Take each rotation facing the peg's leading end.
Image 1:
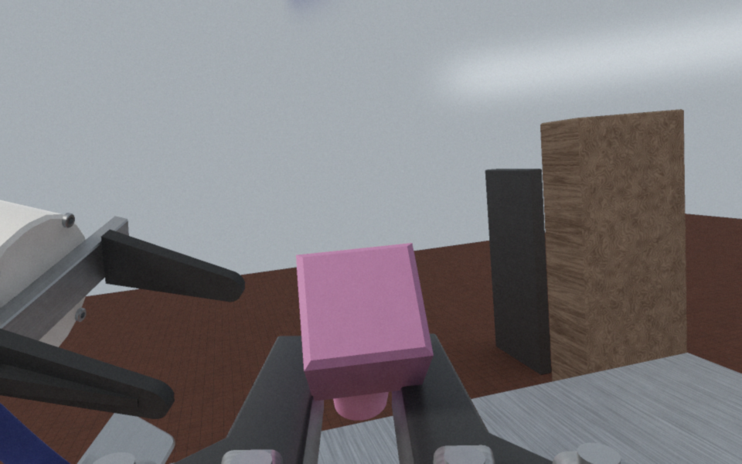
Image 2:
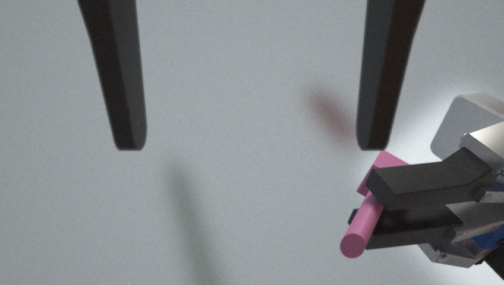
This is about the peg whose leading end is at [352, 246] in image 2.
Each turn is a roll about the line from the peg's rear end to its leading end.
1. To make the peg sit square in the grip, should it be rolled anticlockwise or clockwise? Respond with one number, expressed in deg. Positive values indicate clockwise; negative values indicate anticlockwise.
-6
